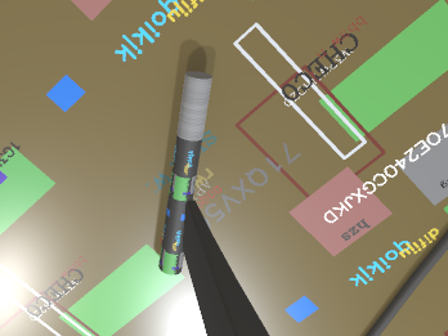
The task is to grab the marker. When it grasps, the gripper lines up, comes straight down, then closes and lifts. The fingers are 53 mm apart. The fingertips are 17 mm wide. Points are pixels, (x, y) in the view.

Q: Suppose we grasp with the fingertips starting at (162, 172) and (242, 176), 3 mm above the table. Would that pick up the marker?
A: Yes
